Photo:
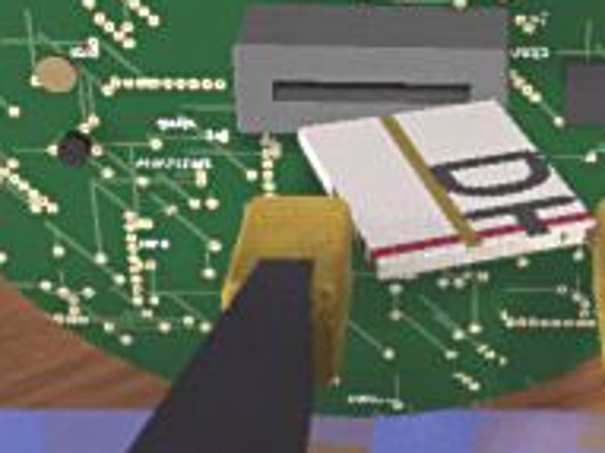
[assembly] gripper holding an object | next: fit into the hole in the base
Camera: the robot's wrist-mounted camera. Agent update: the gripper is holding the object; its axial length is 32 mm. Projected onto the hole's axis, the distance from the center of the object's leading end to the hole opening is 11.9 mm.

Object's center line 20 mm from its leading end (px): [453, 198]
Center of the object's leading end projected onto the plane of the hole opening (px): [404, 78]
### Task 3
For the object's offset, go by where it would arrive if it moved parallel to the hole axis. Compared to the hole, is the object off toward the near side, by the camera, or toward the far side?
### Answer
Toward the near side, 2.6 mm.
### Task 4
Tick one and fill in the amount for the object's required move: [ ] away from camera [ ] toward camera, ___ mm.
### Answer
Away from camera, 2.6 mm
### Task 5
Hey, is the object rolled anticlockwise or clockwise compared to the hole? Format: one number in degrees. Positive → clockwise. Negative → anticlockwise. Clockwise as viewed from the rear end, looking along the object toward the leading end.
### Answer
0.0
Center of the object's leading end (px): [398, 120]
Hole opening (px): [372, 92]
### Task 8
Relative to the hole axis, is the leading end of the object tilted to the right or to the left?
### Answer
Left
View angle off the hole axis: 25.8°
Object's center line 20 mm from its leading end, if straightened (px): [388, 202]
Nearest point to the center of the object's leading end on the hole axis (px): [365, 135]
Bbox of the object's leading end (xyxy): [299, 99, 493, 143]
